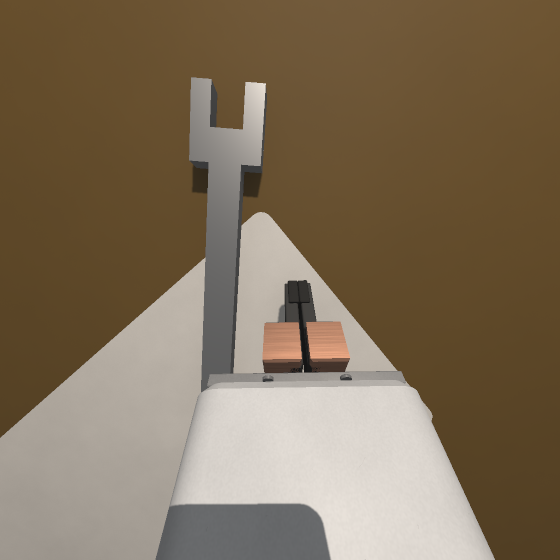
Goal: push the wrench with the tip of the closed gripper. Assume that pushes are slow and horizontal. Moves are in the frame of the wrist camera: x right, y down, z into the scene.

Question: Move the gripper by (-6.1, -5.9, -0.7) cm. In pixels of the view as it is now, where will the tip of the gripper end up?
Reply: (204, 204)

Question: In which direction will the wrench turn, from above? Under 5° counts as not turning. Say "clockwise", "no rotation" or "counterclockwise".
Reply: counterclockwise

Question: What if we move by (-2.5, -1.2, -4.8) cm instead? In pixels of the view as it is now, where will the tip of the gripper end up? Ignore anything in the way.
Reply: (250, 274)

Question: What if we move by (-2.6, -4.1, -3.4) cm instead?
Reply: (253, 220)

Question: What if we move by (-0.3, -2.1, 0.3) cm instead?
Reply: (291, 263)

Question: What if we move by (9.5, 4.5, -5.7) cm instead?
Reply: (534, 408)
